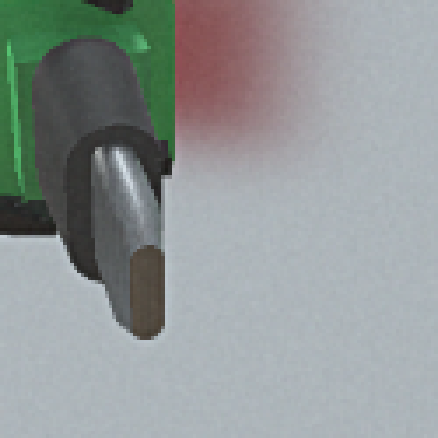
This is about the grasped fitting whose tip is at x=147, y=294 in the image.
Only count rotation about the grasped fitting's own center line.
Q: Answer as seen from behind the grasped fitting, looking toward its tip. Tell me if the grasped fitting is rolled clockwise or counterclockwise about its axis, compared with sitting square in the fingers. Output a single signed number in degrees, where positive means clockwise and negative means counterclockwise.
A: 16.7

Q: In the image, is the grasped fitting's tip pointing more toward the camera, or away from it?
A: Toward
